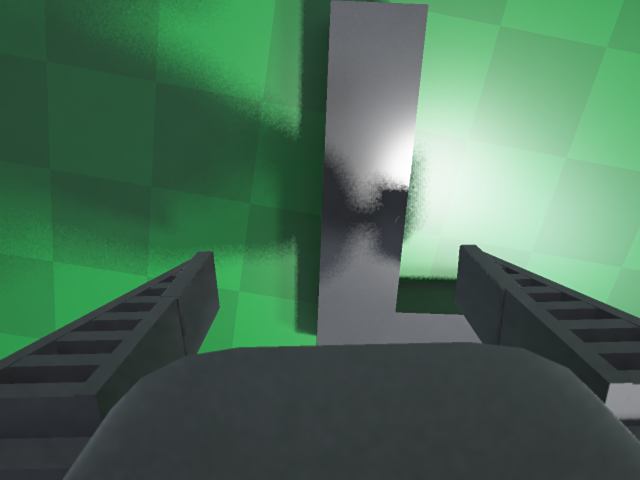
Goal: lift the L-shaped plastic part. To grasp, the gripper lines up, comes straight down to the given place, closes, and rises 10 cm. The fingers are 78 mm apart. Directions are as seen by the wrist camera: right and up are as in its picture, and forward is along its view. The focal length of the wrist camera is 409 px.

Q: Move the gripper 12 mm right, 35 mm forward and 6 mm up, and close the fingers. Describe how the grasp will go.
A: It's held firmly, and lifts cleanly.

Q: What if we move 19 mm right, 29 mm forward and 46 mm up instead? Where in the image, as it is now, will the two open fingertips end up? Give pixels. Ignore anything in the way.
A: (282, 157) and (479, 151)
